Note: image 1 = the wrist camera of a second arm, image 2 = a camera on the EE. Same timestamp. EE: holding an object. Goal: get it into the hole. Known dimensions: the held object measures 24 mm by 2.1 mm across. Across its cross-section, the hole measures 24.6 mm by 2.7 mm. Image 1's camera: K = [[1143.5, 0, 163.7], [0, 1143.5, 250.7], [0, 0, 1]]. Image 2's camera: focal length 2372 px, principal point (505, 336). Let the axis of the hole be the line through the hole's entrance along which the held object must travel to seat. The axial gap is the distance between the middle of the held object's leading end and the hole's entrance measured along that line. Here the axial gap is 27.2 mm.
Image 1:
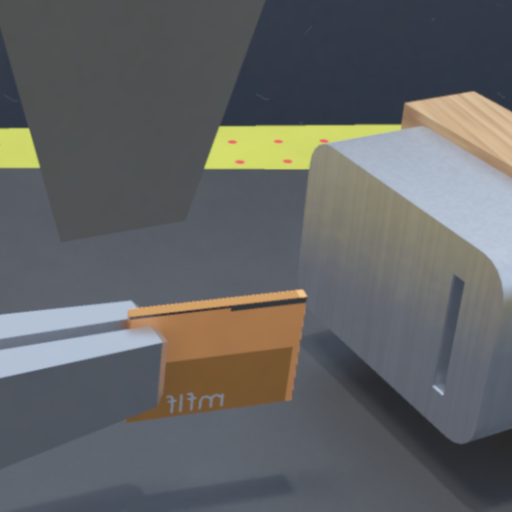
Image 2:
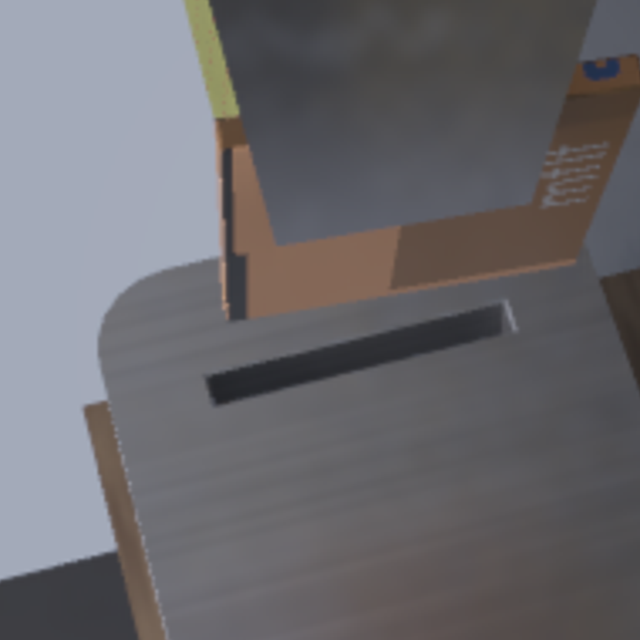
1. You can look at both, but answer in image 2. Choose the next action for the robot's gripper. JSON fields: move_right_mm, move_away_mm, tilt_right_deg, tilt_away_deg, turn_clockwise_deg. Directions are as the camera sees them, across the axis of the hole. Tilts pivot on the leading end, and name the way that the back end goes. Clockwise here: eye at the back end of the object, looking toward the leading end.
{"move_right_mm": -2.8, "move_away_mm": 8.3, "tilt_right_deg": -3, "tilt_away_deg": 11, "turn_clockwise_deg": -4}
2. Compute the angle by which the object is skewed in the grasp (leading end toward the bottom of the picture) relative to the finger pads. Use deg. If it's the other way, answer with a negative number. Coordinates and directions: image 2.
-11
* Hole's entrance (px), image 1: (448, 335)
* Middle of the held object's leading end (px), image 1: (297, 346)
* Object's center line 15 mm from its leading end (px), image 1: (218, 356)
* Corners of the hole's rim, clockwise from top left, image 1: (454, 275), (463, 282), (442, 393), (433, 385)
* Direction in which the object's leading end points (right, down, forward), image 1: [0.97, -0.10, 0.24]
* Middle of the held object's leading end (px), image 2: (399, 279)
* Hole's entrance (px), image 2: (361, 351)
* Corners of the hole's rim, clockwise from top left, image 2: (207, 374), (503, 301), (513, 329), (215, 403)
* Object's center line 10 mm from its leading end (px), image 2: (408, 231)
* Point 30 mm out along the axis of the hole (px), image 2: (357, 153)
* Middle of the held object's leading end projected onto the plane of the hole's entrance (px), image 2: (398, 446)
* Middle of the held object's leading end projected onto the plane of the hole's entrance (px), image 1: (418, 314)
